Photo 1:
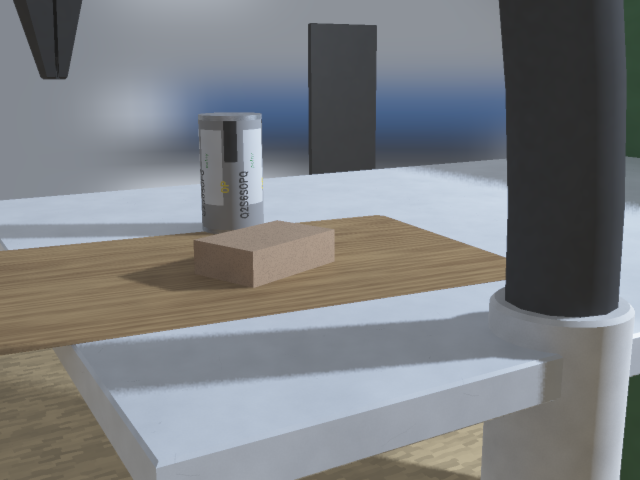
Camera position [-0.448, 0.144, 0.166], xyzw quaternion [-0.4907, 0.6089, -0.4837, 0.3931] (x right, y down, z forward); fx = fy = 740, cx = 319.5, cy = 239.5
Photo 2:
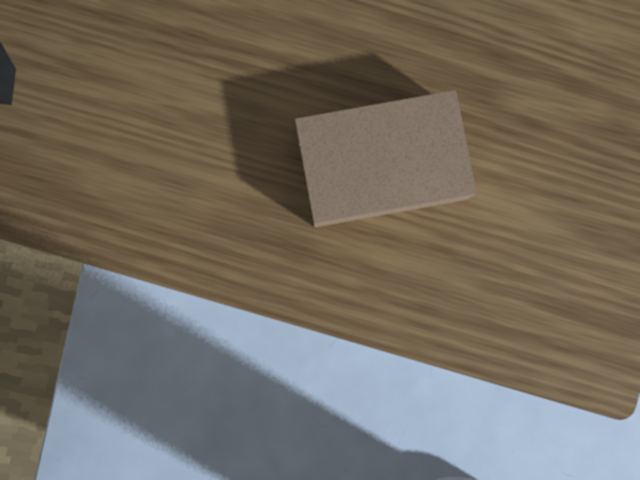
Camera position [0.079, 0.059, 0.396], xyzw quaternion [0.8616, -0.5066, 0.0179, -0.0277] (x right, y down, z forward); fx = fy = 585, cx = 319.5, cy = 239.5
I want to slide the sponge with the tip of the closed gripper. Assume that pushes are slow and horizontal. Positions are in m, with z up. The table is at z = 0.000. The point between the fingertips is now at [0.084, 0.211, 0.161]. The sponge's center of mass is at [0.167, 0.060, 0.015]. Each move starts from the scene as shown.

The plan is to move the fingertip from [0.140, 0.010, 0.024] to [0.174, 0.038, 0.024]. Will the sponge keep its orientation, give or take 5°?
No.

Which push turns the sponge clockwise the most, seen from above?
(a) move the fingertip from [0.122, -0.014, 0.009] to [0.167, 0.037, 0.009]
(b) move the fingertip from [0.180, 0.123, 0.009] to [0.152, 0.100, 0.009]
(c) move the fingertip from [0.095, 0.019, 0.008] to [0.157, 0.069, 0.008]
(c)

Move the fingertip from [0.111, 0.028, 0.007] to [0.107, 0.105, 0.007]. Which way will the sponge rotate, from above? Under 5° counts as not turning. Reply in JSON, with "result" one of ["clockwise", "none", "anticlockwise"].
{"result": "clockwise"}

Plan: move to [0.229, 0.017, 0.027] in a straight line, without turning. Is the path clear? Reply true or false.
false
